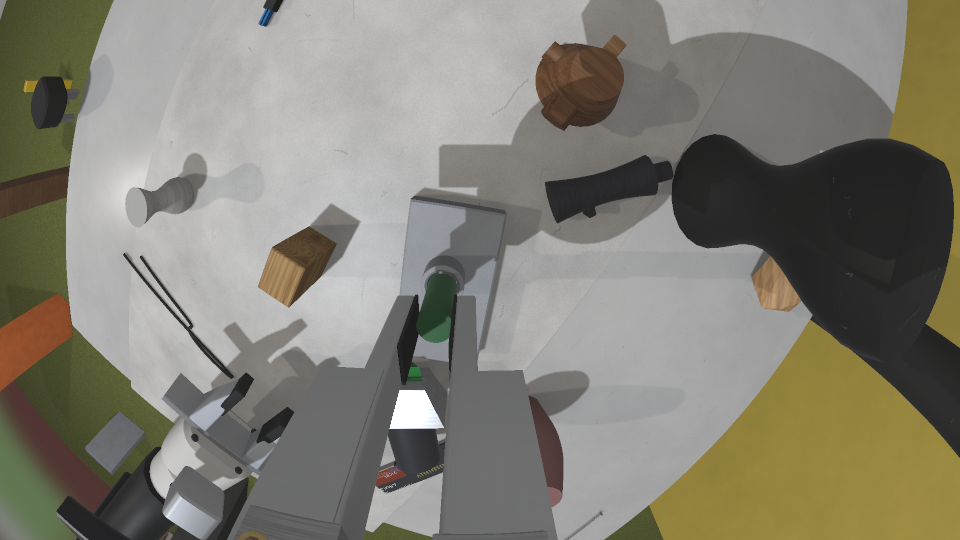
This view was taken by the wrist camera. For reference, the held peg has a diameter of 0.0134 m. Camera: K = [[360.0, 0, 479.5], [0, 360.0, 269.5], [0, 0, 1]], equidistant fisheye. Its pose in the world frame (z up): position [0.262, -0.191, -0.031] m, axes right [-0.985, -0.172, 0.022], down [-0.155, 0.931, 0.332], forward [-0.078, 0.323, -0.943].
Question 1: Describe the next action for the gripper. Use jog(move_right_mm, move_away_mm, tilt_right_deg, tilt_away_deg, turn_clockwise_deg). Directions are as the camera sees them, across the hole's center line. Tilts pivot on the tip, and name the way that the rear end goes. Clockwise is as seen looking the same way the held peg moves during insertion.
jog(-0.2, 0.1, 0, 0, 0)

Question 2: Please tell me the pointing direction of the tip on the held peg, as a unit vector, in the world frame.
[0.00, 0.00, -1.00]

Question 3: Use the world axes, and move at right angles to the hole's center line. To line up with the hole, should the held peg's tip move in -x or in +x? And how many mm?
0.2 mm +x

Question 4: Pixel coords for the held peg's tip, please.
[442, 287]

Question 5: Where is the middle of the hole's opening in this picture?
[442, 286]

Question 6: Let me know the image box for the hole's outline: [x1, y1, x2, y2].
[426, 272, 457, 300]

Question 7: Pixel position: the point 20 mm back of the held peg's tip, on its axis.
[438, 306]

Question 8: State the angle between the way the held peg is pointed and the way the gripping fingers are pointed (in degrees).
0

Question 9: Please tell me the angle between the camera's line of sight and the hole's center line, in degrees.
22

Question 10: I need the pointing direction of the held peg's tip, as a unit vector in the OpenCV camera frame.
[-0.02, -0.33, 0.94]

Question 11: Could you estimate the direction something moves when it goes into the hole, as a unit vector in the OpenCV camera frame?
[-0.02, -0.33, 0.94]

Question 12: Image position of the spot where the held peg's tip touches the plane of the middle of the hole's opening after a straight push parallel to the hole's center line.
[442, 286]

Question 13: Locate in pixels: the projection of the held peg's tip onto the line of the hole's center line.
[442, 287]
